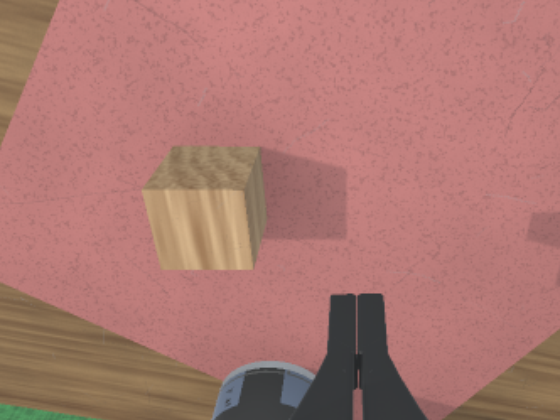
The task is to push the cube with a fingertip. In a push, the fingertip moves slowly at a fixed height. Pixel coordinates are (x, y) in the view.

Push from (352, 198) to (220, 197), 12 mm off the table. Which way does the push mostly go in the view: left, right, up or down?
left

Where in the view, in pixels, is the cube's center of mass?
(212, 206)

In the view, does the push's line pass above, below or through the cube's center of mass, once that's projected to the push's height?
Through it

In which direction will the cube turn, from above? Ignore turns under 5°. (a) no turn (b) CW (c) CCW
a
